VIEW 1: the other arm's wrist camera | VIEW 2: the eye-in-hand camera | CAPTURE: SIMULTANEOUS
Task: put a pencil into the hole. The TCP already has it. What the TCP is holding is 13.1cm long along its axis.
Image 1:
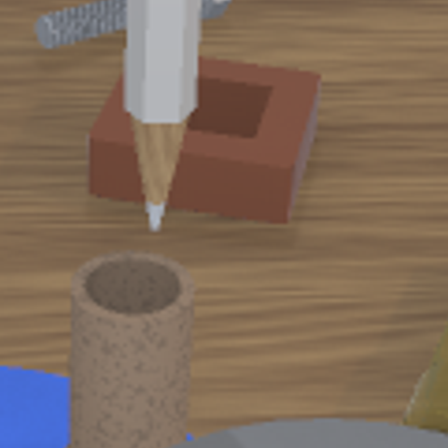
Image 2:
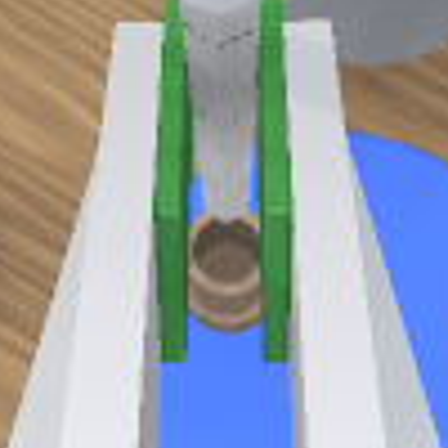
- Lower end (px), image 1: (154, 228)
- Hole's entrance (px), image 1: (133, 286)
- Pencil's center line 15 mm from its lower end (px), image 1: (159, 119)
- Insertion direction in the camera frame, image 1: [-0.04, 0.86, 0.51]
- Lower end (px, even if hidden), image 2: (228, 215)
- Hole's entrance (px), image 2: (227, 250)
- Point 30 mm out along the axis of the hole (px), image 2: (226, 220)
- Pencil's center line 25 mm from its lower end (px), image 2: (227, 186)
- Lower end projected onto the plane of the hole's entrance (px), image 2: (228, 226)
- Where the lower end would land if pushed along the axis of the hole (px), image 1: (151, 302)
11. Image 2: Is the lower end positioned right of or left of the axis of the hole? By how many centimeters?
0.01 cm right
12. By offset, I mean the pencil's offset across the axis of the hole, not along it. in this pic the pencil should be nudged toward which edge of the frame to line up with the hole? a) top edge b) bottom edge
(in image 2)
b
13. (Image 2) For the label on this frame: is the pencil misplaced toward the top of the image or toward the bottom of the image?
Top
